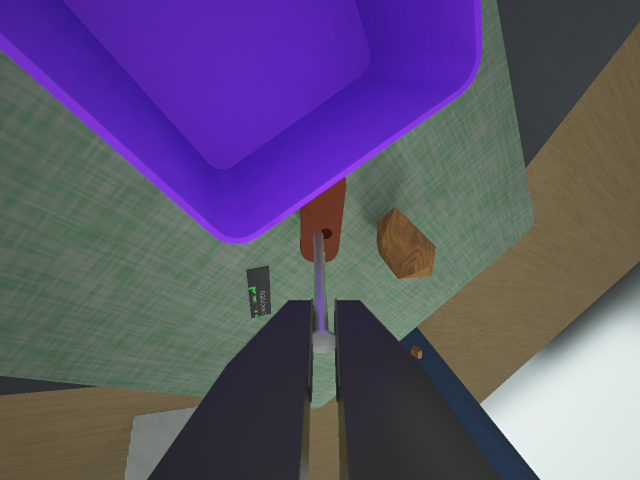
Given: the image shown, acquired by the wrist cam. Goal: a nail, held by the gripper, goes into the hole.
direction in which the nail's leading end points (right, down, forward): [-0.03, -0.57, 0.82]
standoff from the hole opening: 2.1 mm
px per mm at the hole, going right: 1.7
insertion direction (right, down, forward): [-0.03, -0.57, 0.82]
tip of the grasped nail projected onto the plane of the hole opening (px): (318, 226)
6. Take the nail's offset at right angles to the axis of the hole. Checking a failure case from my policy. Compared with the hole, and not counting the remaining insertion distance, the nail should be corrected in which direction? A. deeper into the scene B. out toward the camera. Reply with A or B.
A
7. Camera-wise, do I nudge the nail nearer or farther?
farther
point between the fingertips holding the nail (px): (324, 309)
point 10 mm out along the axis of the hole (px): (326, 243)
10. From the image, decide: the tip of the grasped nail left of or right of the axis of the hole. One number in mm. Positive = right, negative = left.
-4.2
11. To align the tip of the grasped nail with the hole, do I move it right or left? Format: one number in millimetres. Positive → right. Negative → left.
4.2
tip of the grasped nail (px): (318, 228)
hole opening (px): (325, 233)
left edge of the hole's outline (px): (319, 234)
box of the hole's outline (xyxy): [319, 228, 332, 239]
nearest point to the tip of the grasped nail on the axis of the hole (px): (325, 235)
